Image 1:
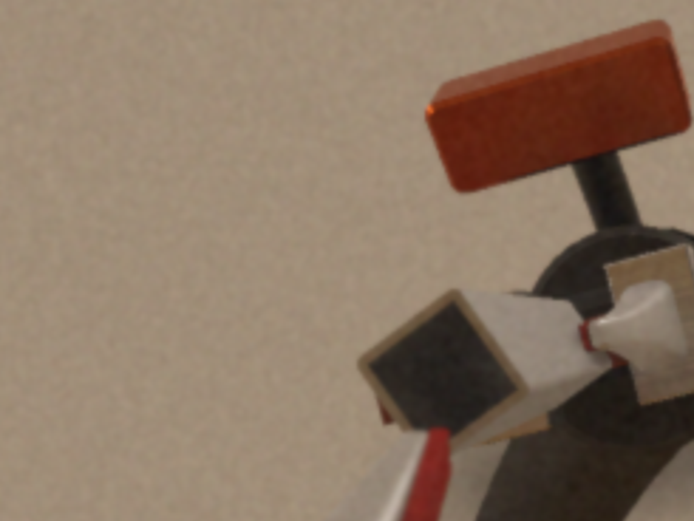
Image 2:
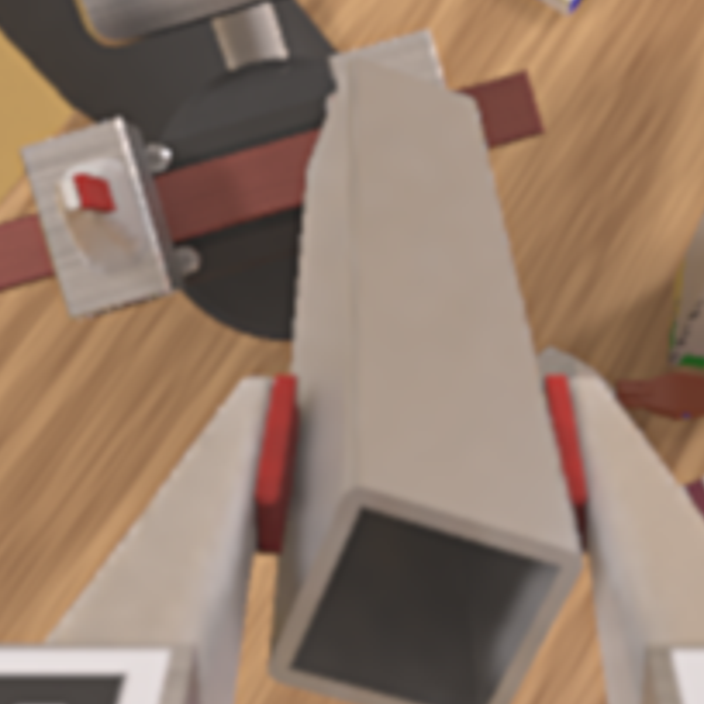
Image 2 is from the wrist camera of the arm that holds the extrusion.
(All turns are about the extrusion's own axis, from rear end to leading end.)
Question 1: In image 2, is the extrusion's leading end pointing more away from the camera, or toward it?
Away
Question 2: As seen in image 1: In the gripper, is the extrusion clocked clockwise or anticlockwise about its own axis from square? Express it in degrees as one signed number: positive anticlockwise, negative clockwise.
22
